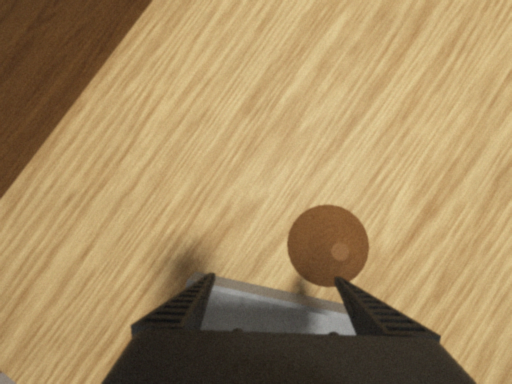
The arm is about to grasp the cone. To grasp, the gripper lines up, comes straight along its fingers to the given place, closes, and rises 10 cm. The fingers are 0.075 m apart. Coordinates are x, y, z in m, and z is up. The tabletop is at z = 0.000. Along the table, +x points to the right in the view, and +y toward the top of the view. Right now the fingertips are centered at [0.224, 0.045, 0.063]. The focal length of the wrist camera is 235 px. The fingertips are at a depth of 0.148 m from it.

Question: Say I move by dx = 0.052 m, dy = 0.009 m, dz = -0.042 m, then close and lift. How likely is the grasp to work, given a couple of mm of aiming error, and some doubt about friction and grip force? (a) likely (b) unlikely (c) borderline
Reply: b

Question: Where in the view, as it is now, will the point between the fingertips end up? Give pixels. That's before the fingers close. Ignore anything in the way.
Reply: [335, 252]

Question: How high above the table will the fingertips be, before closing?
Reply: 0.021 m

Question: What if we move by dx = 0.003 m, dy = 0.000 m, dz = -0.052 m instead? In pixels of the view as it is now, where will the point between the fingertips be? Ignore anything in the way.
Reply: [274, 260]

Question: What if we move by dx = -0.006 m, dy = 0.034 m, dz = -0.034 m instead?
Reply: [263, 221]
